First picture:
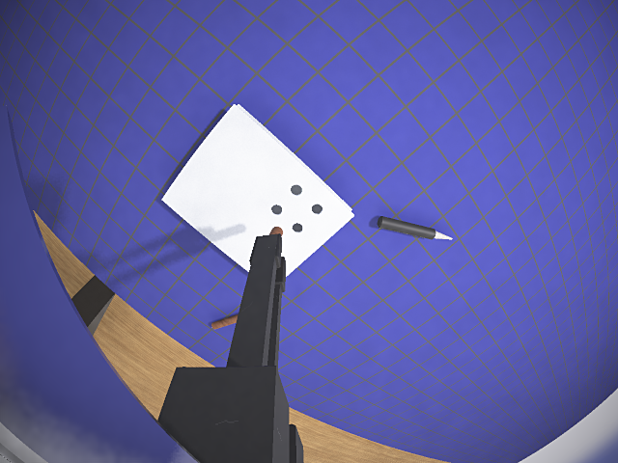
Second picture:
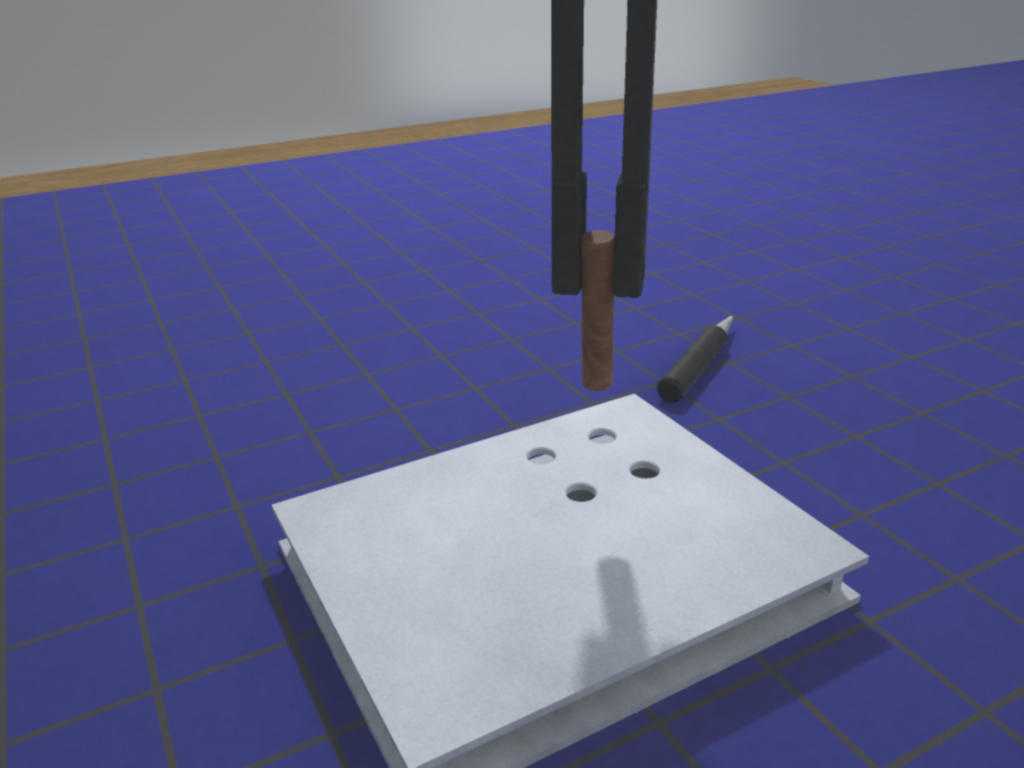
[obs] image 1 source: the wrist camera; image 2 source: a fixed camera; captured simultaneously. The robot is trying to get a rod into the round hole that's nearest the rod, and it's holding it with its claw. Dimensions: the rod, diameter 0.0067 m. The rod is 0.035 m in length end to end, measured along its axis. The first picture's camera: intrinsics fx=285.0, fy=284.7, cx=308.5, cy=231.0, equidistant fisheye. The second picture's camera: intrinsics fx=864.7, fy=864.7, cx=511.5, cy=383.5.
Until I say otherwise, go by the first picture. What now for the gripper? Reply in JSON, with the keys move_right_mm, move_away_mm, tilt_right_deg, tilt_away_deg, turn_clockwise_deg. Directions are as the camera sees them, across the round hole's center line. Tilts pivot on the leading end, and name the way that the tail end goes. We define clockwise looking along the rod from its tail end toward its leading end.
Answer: {"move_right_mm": -3.9, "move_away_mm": -1.5, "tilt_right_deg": 6, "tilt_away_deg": -2, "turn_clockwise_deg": 0}
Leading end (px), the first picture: [277, 231]
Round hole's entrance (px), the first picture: [276, 210]
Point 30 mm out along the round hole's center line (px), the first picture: [270, 229]
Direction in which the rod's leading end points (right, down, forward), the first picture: [0.12, -0.42, 0.90]
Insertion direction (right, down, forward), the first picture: [0.00, -0.42, 0.91]
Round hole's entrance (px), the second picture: [580, 492]
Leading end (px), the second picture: [597, 383]
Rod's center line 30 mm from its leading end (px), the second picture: [597, 258]
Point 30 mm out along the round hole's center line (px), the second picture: [582, 376]
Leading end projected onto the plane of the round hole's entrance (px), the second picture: [594, 485]
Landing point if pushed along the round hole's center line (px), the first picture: [281, 213]
